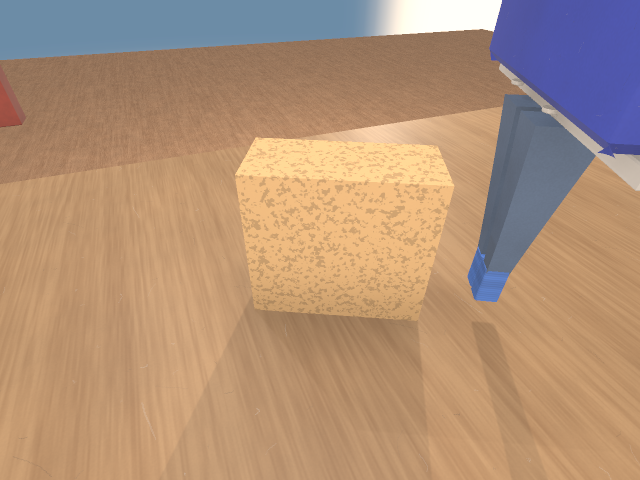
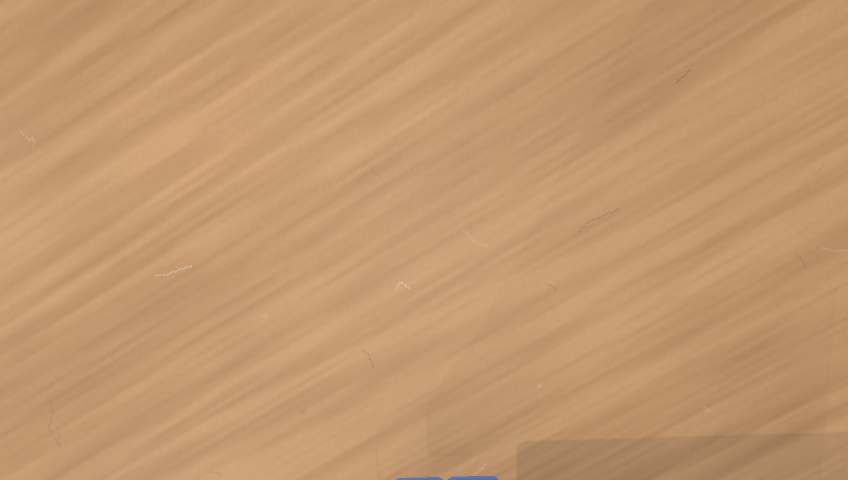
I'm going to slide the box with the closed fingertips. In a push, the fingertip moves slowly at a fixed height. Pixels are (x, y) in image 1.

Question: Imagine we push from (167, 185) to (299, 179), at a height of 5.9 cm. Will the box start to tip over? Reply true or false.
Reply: false
